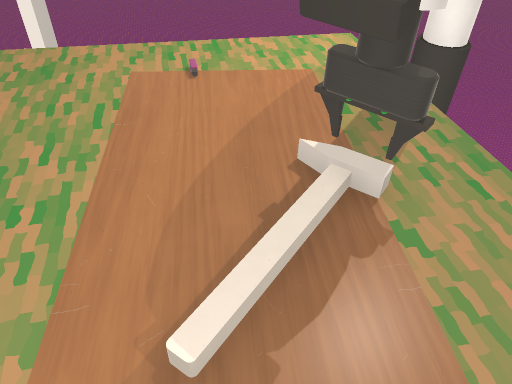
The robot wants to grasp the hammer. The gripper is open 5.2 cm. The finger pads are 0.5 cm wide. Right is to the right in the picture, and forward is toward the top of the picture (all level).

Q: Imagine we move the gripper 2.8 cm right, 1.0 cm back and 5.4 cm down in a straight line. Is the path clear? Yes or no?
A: No
